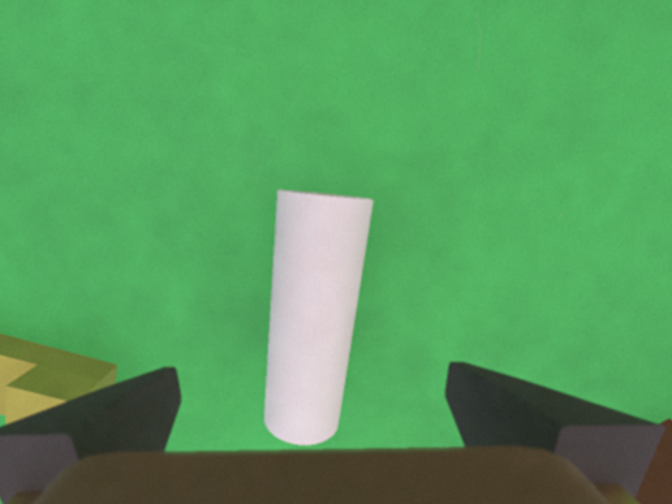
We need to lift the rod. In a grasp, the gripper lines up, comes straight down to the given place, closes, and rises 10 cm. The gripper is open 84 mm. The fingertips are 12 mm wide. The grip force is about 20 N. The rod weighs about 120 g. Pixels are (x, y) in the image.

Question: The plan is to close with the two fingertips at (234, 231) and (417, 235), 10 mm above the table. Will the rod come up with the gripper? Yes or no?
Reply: Yes
